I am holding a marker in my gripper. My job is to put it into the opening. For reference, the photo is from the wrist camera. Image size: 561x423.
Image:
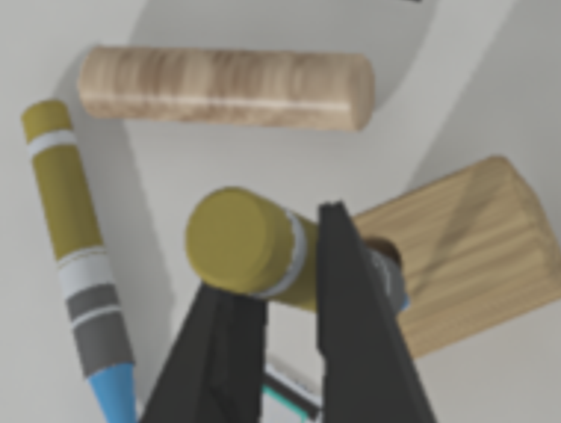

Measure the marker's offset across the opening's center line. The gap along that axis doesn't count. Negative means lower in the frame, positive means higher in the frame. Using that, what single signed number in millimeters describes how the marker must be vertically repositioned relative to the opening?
+4 mm

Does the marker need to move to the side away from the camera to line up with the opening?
Yes

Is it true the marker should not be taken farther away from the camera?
No
